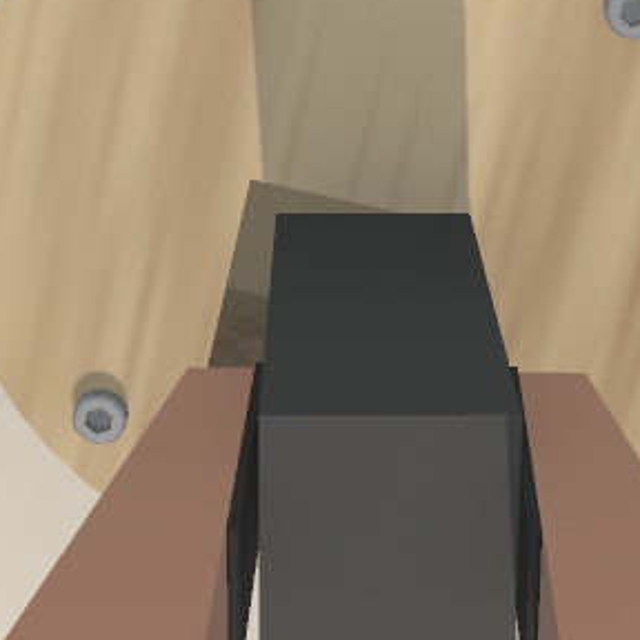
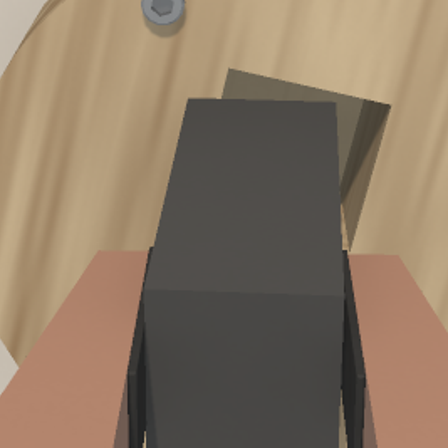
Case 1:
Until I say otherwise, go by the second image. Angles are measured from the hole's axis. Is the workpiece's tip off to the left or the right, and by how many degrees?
The right, 2°
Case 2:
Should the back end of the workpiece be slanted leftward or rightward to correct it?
It should be slanted rightward.
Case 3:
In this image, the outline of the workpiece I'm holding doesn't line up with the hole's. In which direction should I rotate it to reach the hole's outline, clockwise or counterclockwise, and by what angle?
Clockwise, 13°.
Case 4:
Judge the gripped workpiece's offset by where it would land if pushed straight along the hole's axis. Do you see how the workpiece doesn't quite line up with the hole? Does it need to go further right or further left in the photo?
It needs to go further right.
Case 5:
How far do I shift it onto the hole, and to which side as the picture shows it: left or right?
4.4 mm to the right
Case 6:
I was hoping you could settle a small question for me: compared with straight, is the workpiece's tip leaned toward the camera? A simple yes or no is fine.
Yes
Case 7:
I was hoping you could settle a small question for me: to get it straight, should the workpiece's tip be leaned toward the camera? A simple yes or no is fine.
No
